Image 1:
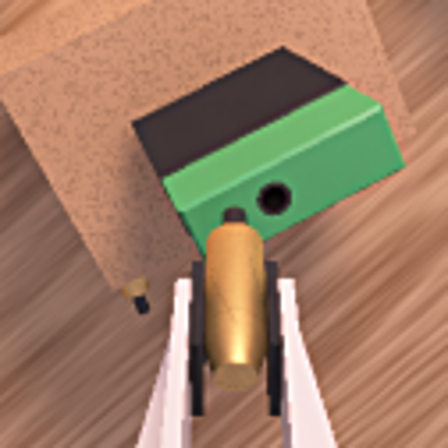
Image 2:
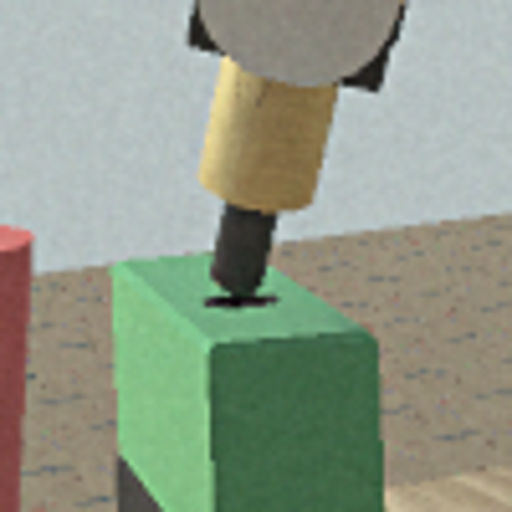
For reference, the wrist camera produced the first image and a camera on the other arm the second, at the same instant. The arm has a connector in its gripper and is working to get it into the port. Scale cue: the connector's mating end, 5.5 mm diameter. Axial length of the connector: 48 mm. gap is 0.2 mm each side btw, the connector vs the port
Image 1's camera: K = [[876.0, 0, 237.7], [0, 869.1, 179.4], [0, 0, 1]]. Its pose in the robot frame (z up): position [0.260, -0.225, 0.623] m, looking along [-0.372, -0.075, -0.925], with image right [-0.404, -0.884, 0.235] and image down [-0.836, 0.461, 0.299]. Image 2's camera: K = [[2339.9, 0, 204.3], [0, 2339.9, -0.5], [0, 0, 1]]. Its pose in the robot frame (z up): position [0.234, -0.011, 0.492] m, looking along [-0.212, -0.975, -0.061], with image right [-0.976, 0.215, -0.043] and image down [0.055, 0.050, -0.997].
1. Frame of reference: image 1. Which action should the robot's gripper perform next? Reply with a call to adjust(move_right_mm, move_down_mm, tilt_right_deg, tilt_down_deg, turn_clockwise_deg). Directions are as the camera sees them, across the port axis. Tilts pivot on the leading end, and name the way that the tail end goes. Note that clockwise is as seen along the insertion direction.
adjust(10.1, -1.5, 12, -16, 0)
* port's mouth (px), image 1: [274, 198]
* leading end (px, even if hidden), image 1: [234, 214]
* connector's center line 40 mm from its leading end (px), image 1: [235, 345]
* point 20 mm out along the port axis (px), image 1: [301, 230]
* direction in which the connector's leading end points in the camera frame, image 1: [-0.01, -0.56, 0.83]
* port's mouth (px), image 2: [240, 300]
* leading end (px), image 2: [234, 285]
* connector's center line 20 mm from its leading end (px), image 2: [274, 101]
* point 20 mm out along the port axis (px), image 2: [232, 109]
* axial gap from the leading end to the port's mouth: 0.0035 m
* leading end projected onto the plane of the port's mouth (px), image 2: [236, 320]
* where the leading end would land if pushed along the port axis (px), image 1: [230, 208]
